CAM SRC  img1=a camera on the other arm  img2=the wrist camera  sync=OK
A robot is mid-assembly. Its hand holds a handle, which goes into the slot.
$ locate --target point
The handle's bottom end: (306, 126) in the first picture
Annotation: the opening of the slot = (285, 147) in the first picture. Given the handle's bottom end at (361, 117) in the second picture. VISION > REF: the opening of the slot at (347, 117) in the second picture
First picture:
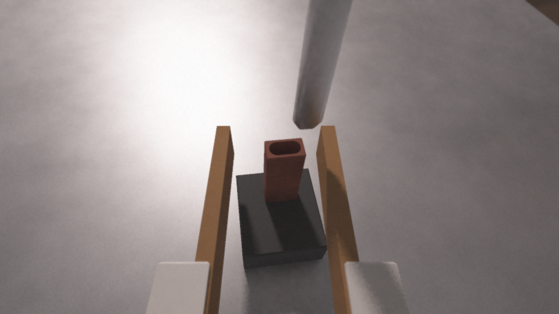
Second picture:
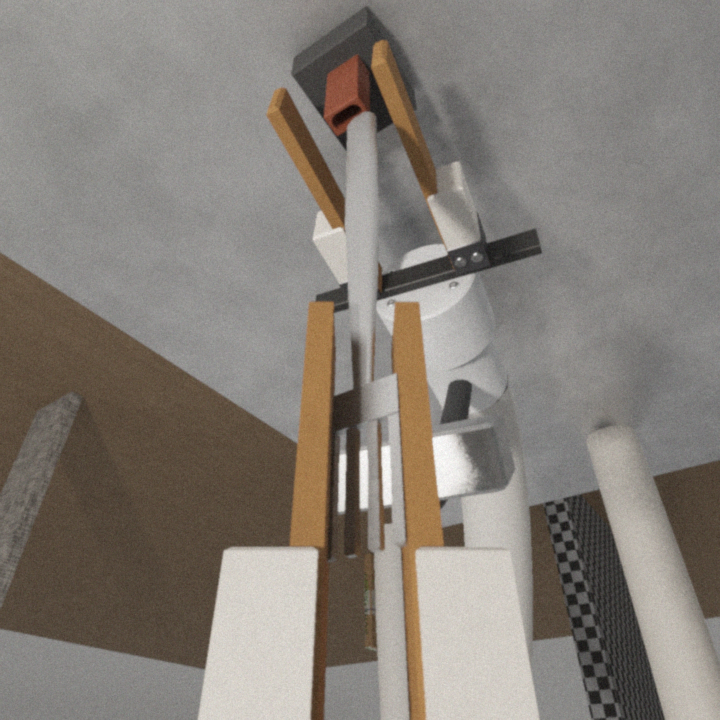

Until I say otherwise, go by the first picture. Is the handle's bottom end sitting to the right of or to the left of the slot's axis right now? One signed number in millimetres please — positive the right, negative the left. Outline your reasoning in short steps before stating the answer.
Leading end at (306, 126), slot at (285, 147)
Gap along the axis ≈ 10.8 mm
Pushed straight in, it lands at (302, 143)
Its miss has a component of 16.9 px to the right
Scale that way ≈ 2.43 px/mm
Offset = 16.9 / 2.43 = 7.0 mm
So: 7.0
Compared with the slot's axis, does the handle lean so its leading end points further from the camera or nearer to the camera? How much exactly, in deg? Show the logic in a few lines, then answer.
If it were straight, the handle would be seen about 42° from end-on
It's seen about 42° from end-on
Its back end leans 42 - 42 = 0°
So: 0°
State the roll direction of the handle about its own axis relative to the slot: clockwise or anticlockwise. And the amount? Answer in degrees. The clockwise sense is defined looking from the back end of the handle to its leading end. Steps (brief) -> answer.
Across its leading end, its midline runs from (297, 126) to (314, 125)
Matched to the slot, that would run from (297, 127) to (314, 125)
So it's rolled about 1° clockwise
So: 1° clockwise
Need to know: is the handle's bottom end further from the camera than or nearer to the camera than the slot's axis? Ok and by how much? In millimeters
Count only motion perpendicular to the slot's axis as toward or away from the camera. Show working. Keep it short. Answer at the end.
The first picture: leading end at (306, 126), slot at (285, 147)
The second picture: leading end at (361, 117), slot at (347, 117)
Let g be the gap along the axis, d the offset away from the first picture's camera, and s the offset to the right in the first picture
s ≈ 7.0 mm
In the first picture it looks 9.2 mm out along the axis: 0.61 g + 0.79 d - 0.04 s = 9.2
In the second picture it looks 0.1 mm out along the axis: 0.46 g - 0.85 d - 0.27 s = 0.1
Solving: g = 10.9 mm, d = 3.6 mm
So: 3.6 mm further
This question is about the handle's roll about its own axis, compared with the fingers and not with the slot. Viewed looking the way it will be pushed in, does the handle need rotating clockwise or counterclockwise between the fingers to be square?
clockwise
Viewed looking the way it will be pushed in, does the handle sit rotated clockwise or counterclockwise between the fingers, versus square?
counterclockwise
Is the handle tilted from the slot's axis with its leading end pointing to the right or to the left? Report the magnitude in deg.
0°
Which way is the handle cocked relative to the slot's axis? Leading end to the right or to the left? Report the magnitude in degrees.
0°
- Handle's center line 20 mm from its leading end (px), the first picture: (313, 86)
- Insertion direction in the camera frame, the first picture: [-0.04, 0.59, 0.81]
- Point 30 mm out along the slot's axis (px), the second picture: (345, 158)
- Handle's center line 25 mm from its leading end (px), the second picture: (361, 154)
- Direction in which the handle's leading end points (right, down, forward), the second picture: [0.00, -0.78, 0.63]
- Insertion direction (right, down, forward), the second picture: [0.00, -0.78, 0.63]
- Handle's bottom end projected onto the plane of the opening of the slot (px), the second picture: (361, 103)
